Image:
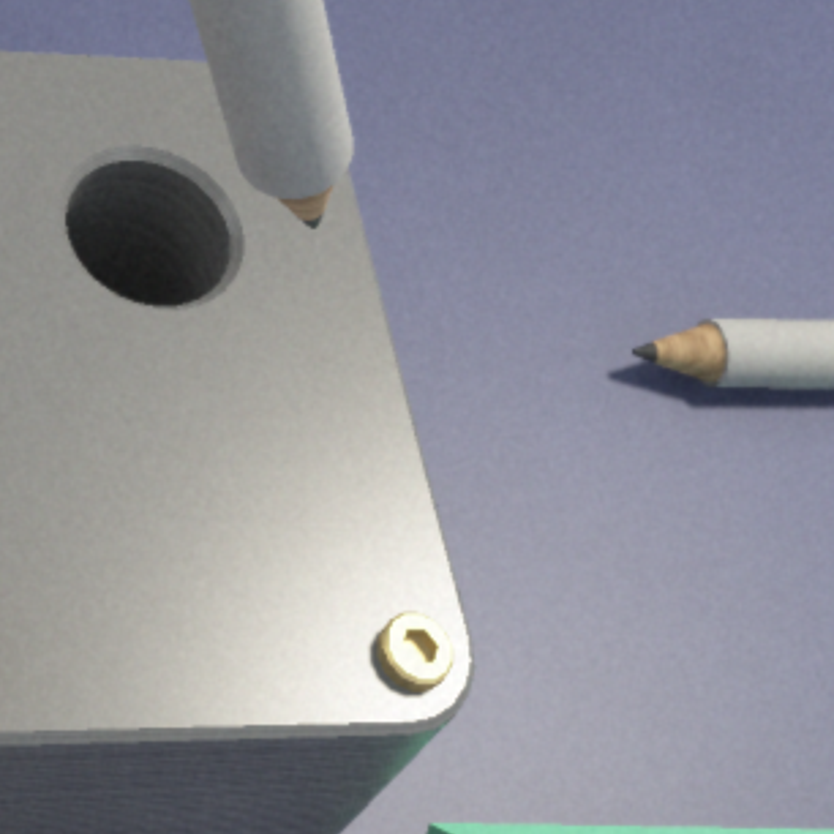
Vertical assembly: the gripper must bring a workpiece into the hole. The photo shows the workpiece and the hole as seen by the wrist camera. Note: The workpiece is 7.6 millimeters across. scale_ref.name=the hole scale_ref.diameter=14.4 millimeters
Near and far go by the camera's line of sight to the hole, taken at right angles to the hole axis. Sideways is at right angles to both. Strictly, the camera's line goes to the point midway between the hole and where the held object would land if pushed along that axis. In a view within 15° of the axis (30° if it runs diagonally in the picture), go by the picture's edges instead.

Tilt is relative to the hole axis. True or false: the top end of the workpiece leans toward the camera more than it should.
True

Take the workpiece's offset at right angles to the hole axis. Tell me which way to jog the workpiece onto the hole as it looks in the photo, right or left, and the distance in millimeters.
Left, 10.4 millimeters

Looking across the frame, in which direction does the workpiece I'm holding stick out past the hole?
To the right.

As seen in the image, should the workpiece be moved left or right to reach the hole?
Left

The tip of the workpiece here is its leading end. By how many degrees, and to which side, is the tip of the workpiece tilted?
22° to the right

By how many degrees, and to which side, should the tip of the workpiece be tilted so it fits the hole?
22° to the left

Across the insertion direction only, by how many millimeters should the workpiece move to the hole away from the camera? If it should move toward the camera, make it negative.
+15.9 mm

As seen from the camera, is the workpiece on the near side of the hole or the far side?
near

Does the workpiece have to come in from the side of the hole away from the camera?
No
